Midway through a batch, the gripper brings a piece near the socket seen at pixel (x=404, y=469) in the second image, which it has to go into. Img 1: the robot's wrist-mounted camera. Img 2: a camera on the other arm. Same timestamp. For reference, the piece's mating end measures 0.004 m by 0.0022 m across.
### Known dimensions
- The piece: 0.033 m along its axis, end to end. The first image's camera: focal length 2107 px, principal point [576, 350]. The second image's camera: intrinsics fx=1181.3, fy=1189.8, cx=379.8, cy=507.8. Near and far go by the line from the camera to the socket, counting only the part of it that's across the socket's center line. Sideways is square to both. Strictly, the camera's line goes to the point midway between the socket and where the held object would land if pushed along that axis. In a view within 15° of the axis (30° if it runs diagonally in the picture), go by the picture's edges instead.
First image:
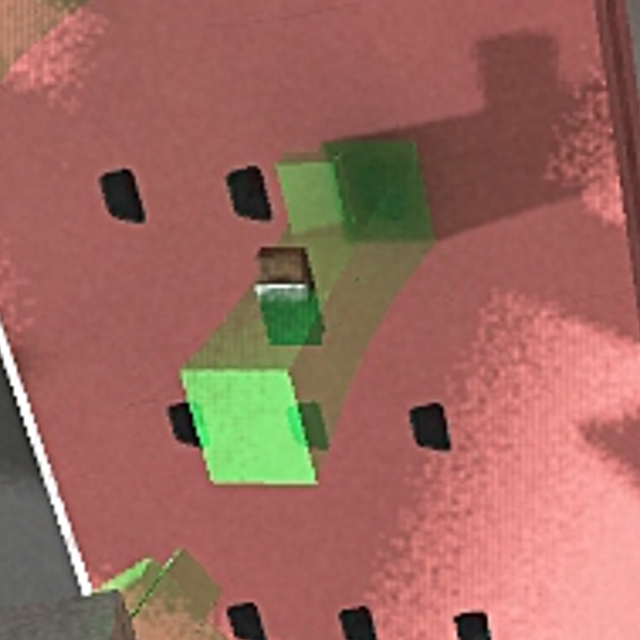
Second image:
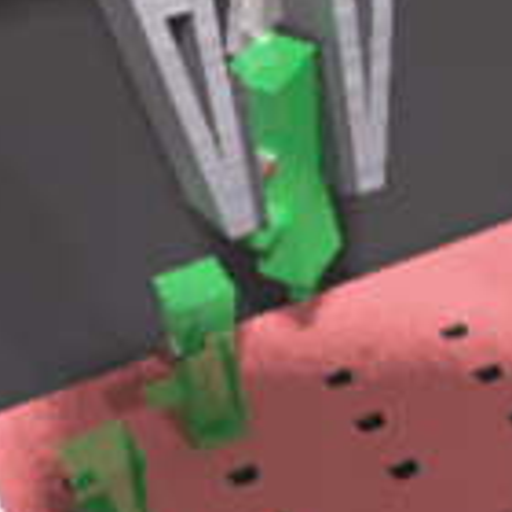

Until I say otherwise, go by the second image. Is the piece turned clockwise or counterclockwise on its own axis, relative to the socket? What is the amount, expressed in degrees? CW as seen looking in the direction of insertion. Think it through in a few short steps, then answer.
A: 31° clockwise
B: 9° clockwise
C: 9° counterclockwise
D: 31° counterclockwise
Across its tip, its midline runs from [298, 287] to [313, 293]
Matched to the socket, that would run from [301, 285] to [309, 295]
So it's rolled about 31° counterclockwise
Final answer: D

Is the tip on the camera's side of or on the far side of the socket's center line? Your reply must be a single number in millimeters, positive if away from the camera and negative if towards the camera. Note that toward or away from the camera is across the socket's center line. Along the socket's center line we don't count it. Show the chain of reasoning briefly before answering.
The second image: tip at [305, 290], socket at [404, 469]
The first image: tip at [192, 575], socket at [188, 424]
Let g be the gap along the axis, d the offset away from the second image's camera, and s the offset to the right in the second image
s ≈ -13.3 mm
In the second image it looks 21.7 mm out along the axis: 0.62 g + 0.78 d + 0.05 s = 21.7
In the first image it looks 5.1 mm across the axis (right is positive): 0.99 d + 0.15 s = 5.1
Solving: g = 27.1 mm, d = 7.2 mm
Final answer: 7.2

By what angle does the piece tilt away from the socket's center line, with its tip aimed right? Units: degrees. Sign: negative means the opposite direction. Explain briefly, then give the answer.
Tip at [305, 290]
30 mm back along its center line: [272, 88]
If it were straight, that would be at [296, 79]
The difference has a component of 24.3 px left
At about 9.5 px/mm, that's 24.3 / 9.5 = 2.6 mm
Its back end leans asin(2.6 / 30) = 5° that way, so its tip points right
Final answer: 5

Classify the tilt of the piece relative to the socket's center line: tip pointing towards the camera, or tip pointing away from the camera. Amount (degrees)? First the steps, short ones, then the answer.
If it were straight, the piece would be seen about 47° from end-on
It's seen about 44° from end-on
Its back end leans 47 - 44 = 3° towards the camera, so its tip points away from the camera
Final answer: Away, 3°

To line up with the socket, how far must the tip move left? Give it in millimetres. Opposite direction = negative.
-13.3

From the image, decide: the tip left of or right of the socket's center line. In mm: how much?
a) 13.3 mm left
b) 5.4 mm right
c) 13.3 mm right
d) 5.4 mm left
a

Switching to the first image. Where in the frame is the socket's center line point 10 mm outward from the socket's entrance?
[140, 504]

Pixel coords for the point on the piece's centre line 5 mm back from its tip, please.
[162, 621]

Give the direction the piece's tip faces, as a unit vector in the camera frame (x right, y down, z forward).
[0.22, -0.48, 0.85]

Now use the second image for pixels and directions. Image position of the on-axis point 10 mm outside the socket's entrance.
[407, 423]

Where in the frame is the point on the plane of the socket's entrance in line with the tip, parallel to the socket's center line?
[311, 430]

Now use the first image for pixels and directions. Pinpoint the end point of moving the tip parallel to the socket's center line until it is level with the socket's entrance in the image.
[320, 336]
